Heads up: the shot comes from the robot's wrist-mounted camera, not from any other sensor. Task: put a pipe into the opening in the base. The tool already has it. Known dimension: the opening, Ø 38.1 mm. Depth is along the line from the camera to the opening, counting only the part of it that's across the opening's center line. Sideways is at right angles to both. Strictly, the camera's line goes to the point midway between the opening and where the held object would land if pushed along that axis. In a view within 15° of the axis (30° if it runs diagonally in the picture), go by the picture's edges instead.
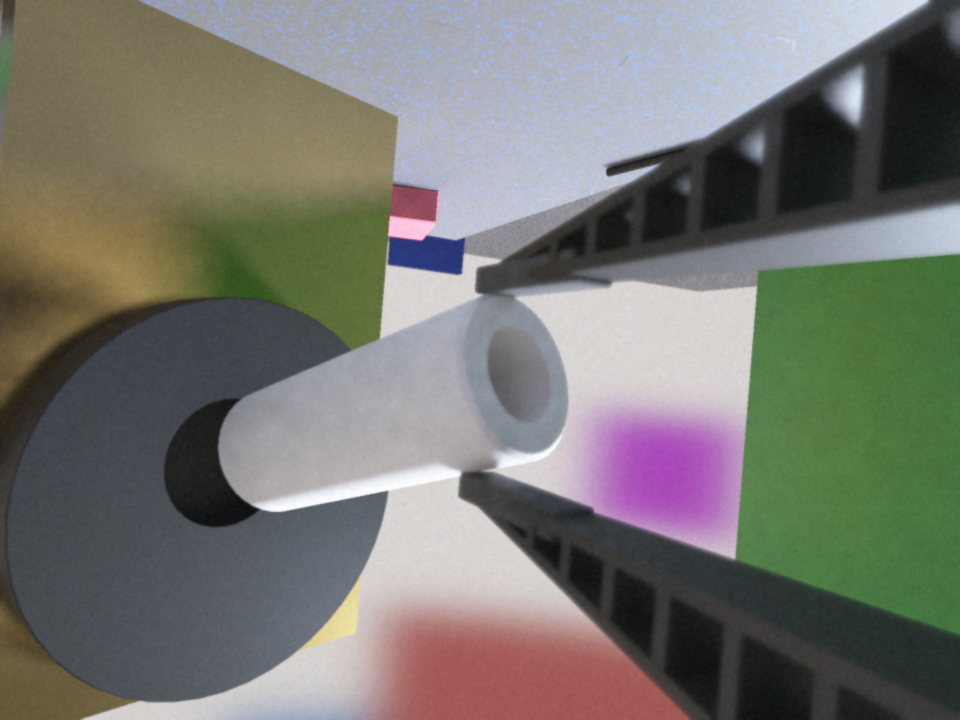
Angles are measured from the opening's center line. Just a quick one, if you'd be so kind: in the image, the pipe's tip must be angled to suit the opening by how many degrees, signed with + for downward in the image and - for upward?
-17°
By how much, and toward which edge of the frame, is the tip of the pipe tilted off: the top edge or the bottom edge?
17° toward the bottom edge
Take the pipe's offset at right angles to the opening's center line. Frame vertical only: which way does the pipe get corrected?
Toward the bottom
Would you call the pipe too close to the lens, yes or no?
No
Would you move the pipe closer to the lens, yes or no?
Yes
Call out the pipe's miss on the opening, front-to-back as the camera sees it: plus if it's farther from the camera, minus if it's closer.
+3 mm
